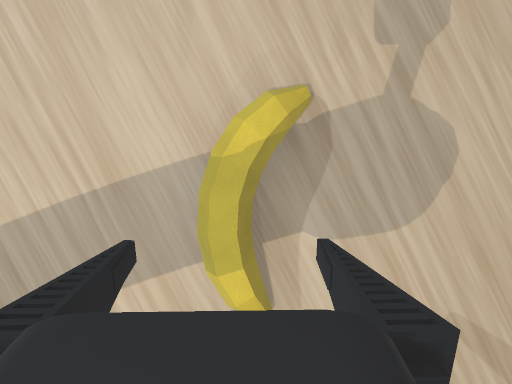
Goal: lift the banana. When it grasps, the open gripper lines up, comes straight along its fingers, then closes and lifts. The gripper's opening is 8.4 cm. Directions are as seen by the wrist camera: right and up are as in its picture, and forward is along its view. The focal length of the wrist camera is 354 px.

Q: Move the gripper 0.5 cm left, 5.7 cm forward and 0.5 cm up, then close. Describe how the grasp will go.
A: It's held firmly, and lifts cleanly.
